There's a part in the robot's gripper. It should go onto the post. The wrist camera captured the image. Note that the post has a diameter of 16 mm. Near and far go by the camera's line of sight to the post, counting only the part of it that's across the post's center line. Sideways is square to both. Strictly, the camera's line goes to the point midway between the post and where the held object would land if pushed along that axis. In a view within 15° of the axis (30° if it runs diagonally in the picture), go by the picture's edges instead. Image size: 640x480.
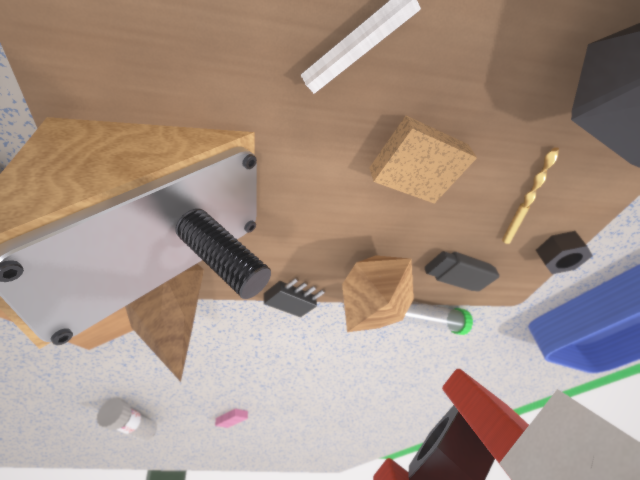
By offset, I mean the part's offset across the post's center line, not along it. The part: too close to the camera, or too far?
Too far

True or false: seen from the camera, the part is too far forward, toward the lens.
False
